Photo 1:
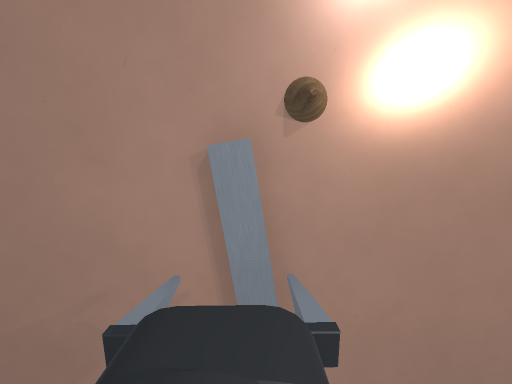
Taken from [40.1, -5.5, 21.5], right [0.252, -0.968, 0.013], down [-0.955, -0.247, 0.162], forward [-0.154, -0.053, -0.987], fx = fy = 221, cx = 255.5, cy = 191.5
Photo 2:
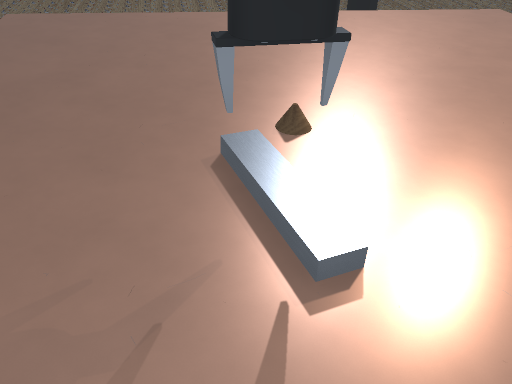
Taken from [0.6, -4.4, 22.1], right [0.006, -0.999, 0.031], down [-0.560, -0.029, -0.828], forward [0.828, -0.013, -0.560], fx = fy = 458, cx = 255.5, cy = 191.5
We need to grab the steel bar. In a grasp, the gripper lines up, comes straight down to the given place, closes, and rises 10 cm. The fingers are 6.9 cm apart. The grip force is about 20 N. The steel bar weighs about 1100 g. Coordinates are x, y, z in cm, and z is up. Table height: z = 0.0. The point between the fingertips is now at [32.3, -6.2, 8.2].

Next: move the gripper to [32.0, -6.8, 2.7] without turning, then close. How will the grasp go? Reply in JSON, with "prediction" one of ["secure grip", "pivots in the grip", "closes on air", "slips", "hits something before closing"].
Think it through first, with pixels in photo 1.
Open fingertips: [206, 248] and [283, 248]
Their height above the table: 2.7 cm
Way in: clear.
Between the pads: nothing. They close 0.7 cm short of it.
Answer: {"prediction": "closes on air"}

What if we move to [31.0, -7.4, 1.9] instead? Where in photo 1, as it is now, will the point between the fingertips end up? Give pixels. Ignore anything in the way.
[248, 255]

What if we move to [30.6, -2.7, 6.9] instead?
[181, 278]

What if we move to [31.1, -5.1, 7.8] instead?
[215, 285]

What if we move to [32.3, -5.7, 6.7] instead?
[229, 264]
